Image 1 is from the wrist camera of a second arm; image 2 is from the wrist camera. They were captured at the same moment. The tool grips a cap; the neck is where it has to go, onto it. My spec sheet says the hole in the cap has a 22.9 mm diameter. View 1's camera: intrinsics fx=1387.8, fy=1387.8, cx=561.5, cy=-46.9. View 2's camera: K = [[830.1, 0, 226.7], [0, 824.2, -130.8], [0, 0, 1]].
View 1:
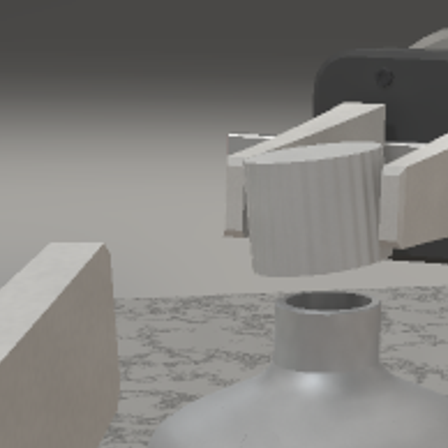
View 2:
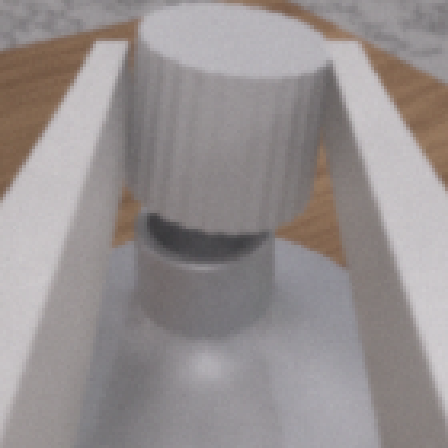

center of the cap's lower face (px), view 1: (323, 260)
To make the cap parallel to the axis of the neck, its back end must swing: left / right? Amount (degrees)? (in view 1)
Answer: right, 8°
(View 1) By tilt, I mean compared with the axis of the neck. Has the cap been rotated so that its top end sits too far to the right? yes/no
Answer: no
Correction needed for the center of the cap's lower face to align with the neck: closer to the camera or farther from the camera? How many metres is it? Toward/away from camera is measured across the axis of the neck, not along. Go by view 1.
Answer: closer, 0.001 m
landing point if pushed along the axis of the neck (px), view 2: (217, 222)
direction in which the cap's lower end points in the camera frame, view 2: [-0.12, 0.98, 0.17]
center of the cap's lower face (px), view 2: (217, 176)
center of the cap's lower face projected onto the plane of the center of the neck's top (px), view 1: (321, 299)
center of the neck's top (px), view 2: (205, 219)
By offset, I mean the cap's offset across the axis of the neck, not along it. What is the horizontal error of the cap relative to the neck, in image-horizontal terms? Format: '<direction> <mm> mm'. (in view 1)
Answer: left 1 mm
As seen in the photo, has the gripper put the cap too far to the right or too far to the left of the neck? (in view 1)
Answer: It has put it too far to the left.
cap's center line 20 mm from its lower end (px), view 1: (314, 163)
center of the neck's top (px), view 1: (328, 300)
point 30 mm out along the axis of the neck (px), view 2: (204, 35)
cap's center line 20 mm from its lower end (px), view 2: (234, 50)
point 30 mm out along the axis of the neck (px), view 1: (335, 152)
